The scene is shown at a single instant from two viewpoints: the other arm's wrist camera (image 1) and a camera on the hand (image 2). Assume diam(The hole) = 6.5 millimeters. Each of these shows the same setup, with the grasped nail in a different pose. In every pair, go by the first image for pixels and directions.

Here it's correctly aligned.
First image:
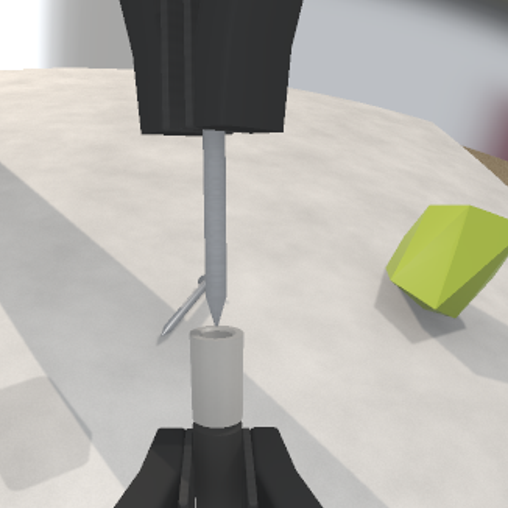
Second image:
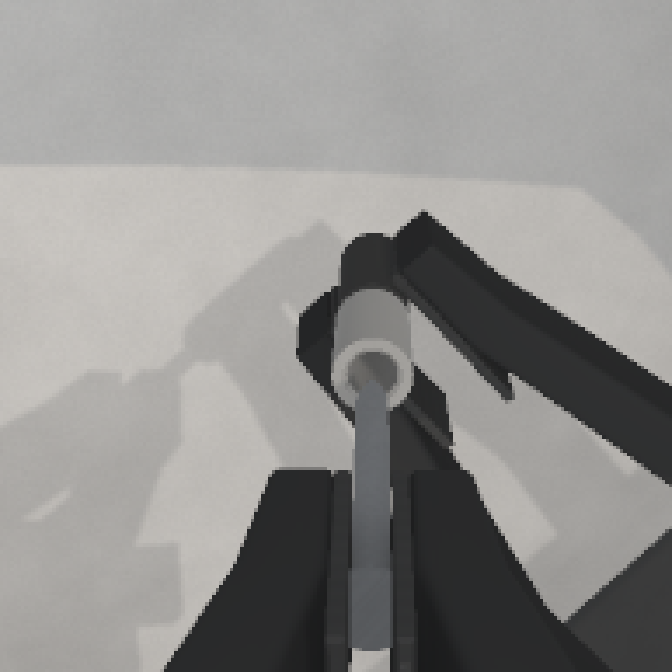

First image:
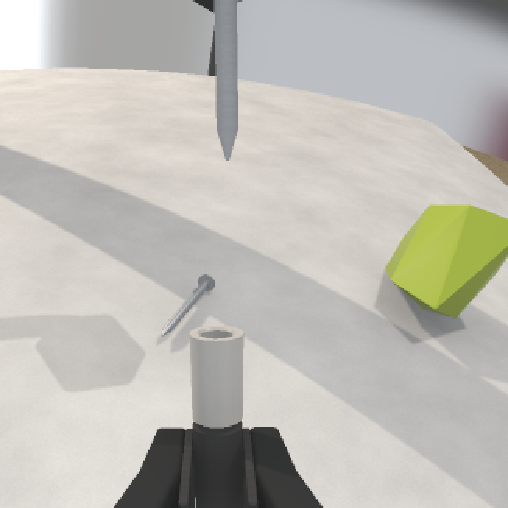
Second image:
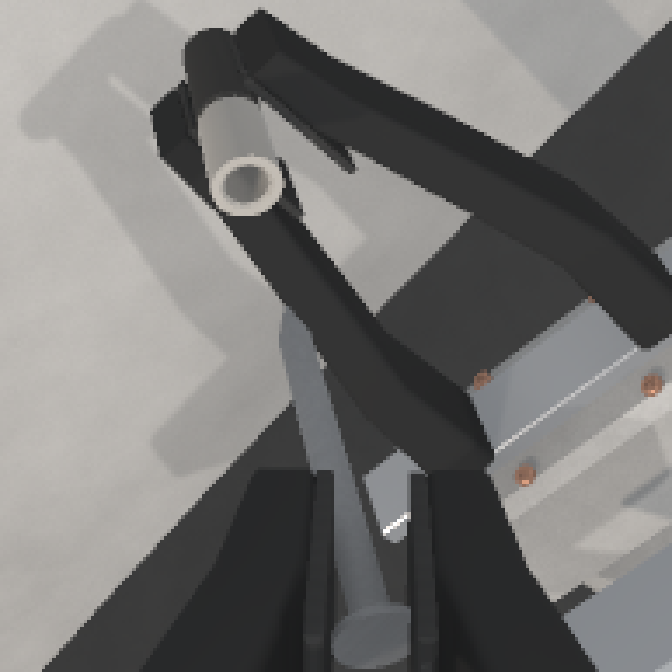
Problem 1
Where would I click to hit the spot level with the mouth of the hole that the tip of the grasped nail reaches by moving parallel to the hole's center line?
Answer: (228, 328)
